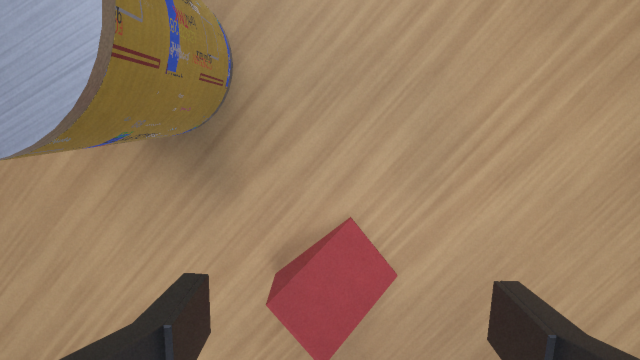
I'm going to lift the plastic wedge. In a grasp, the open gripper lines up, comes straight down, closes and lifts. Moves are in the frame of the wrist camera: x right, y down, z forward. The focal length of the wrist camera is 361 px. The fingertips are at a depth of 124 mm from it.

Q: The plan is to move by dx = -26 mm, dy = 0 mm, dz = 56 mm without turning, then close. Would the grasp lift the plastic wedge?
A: No

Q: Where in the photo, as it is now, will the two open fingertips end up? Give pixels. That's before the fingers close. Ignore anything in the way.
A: [191, 264] and [384, 269]
